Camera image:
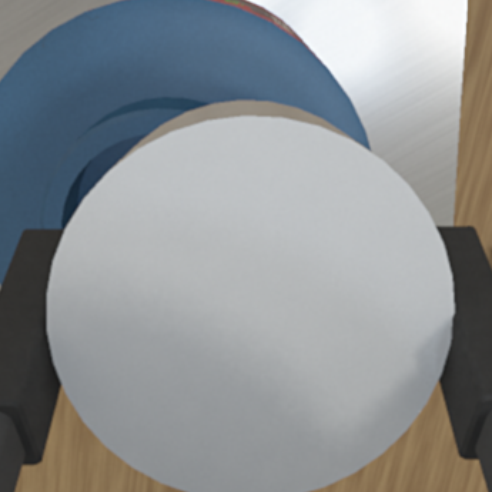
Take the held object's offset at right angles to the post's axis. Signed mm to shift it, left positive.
17 mm
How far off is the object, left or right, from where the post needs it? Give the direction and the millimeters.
17 mm right
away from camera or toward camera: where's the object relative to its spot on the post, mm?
toward camera, 4 mm
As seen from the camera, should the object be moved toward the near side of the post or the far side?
far
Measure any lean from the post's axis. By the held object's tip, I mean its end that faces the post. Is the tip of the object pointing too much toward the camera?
No
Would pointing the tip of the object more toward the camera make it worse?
No
